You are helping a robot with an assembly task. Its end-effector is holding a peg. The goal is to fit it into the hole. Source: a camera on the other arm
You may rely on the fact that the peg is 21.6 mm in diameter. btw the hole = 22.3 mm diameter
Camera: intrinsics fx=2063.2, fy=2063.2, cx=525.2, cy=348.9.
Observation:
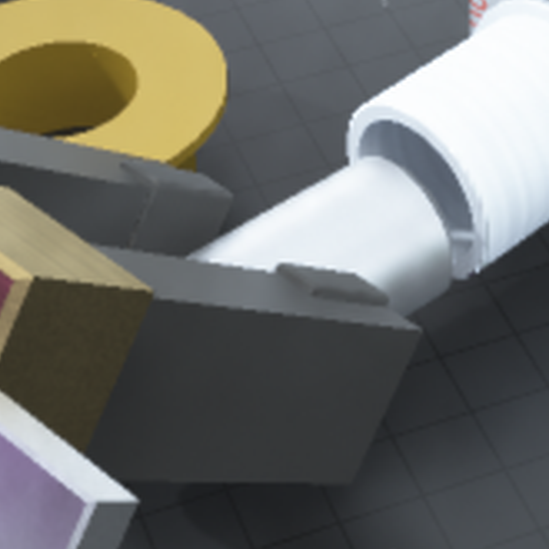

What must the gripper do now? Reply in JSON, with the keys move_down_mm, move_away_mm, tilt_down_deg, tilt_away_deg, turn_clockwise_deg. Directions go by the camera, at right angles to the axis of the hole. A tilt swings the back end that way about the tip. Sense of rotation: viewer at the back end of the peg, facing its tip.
{"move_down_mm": -2.9, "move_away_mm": -3.4, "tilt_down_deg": 3, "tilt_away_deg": -3, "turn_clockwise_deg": 0}
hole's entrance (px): [415, 192]
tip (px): [412, 220]
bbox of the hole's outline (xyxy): [358, 119, 473, 263]
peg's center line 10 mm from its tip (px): [355, 253]
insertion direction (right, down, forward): [0.68, -0.51, 0.52]
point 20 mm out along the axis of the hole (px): [307, 264]
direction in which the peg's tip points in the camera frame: [0.74, -0.48, 0.48]
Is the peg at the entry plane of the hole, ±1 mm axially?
yes
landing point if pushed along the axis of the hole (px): [416, 217]
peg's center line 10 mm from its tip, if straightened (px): [359, 256]
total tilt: 4°
